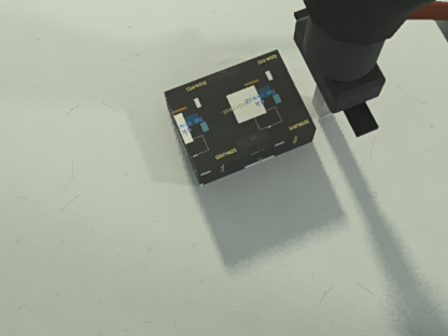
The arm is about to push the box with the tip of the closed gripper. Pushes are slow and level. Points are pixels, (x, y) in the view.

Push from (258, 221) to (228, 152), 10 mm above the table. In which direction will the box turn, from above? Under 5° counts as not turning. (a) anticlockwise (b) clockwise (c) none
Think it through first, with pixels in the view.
In the view, it goes mostly up.
The center of mass is at (239, 117).
The push's line passes left of the center of mass.
Pushing up, left of the center of mass, turns it clockwise.
Answer: b
